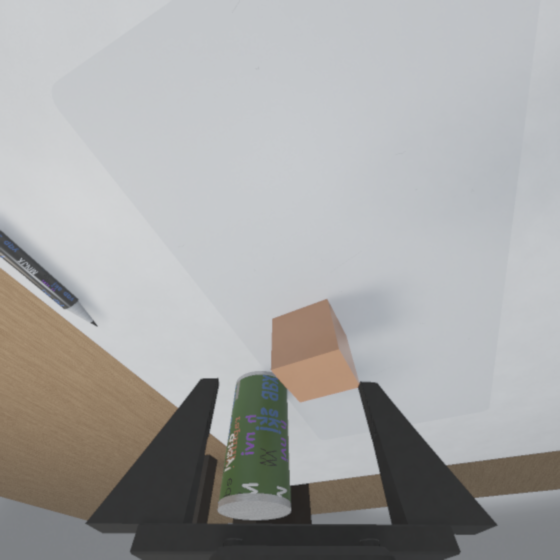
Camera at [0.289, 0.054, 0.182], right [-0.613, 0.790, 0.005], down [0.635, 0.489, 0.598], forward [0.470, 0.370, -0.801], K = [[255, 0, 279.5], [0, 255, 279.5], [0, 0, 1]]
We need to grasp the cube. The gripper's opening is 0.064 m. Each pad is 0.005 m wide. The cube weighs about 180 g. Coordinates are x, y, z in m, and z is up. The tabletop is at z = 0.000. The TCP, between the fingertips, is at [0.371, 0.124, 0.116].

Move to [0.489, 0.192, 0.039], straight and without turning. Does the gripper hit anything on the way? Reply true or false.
true

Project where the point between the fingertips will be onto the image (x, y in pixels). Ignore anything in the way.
[265, 386]
